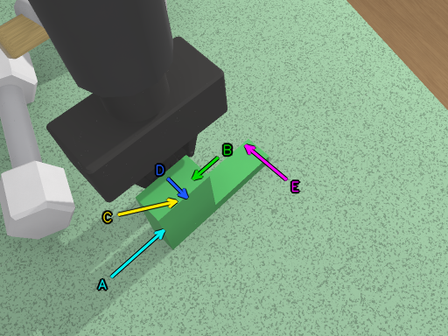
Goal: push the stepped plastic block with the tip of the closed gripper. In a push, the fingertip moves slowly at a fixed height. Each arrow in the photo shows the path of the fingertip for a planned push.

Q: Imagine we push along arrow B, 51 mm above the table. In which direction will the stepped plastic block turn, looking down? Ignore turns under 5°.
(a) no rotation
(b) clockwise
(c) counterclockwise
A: a
